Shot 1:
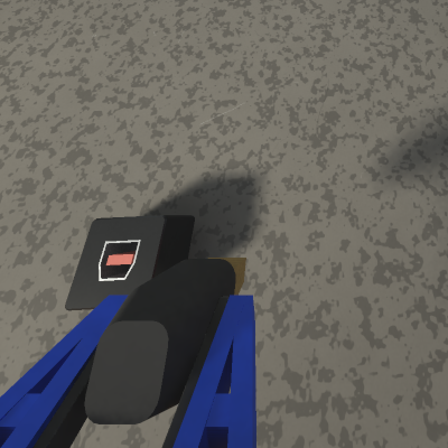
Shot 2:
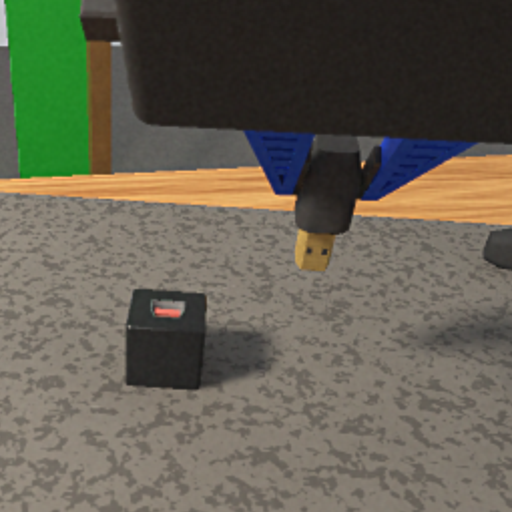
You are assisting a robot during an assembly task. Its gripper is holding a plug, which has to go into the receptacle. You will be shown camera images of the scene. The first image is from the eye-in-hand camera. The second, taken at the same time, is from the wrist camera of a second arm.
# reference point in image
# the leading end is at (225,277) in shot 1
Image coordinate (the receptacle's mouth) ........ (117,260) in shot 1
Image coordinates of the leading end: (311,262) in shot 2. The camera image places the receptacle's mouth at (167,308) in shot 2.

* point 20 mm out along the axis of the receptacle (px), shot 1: (55,272)
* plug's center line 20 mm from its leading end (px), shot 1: (175,325)
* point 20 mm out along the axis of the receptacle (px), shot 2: (171,239)
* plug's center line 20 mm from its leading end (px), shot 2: (327,187)
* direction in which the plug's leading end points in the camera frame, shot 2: [0.00, 0.71, 0.71]
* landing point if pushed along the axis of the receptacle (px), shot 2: (299,323)
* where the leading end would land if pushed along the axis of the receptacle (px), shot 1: (248,265)
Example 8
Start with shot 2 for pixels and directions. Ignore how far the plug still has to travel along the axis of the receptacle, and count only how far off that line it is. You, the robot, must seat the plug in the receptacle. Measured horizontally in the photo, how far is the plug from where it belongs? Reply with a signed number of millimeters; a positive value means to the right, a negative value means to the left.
+34.3 mm
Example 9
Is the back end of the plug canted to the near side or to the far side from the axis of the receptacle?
near side
